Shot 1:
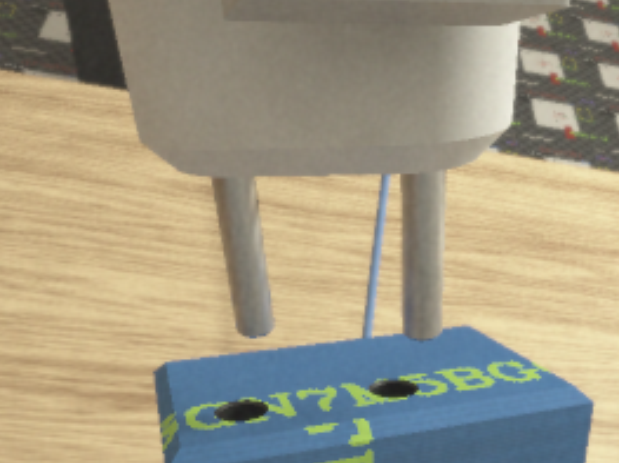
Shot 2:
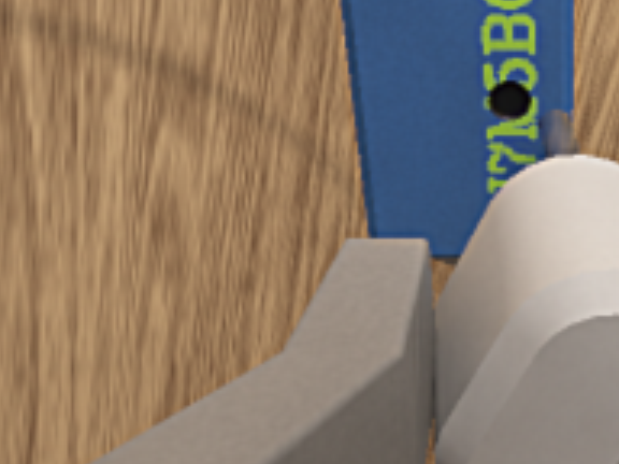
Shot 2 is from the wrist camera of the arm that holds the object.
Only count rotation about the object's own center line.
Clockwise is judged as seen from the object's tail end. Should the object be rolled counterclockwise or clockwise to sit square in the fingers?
Counterclockwise
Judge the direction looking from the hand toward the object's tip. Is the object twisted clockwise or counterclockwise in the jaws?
Clockwise
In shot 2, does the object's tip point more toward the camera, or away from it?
Away
